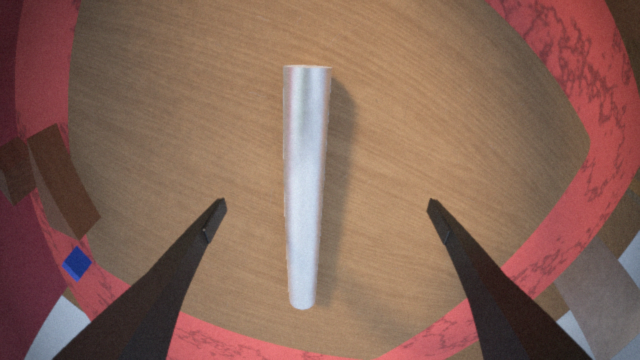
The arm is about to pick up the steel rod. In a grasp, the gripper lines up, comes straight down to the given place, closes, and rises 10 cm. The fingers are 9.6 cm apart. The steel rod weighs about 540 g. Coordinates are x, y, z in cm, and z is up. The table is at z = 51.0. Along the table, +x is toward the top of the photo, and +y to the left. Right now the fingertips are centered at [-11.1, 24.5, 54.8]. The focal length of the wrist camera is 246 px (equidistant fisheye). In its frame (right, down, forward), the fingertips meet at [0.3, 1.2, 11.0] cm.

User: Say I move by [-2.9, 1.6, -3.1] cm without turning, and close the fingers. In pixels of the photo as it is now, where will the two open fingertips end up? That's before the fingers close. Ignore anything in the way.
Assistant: [229, 211] and [378, 213]

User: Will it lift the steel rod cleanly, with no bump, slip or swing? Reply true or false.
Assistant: true
